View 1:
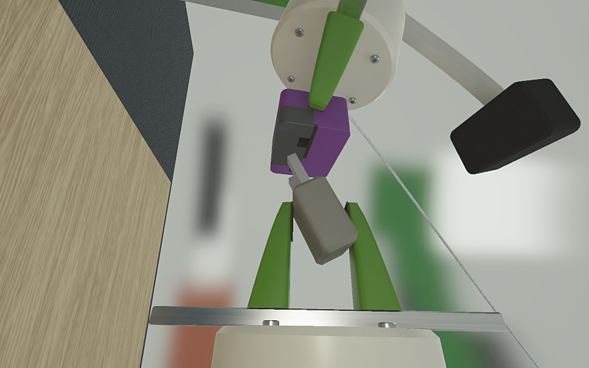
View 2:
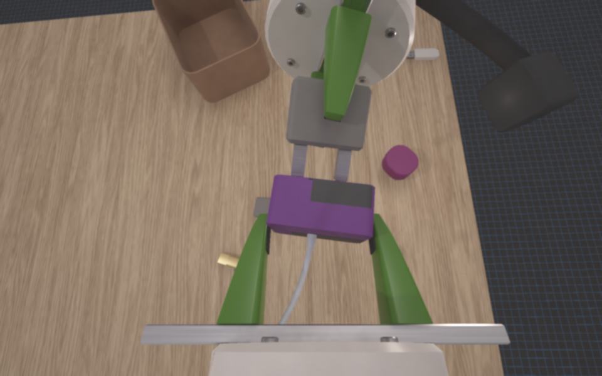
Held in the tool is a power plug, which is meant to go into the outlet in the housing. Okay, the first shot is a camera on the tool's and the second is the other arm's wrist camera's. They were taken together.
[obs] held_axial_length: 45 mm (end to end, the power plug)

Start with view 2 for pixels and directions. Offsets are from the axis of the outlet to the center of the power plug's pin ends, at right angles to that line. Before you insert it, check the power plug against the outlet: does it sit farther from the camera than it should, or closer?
Farther

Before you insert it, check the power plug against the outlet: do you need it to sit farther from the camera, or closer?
Closer

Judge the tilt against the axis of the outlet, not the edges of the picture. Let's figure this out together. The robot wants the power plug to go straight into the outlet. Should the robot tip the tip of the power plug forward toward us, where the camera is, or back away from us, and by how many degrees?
Forward toward us, 27.0 degrees.

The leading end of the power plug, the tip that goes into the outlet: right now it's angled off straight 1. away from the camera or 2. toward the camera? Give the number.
1
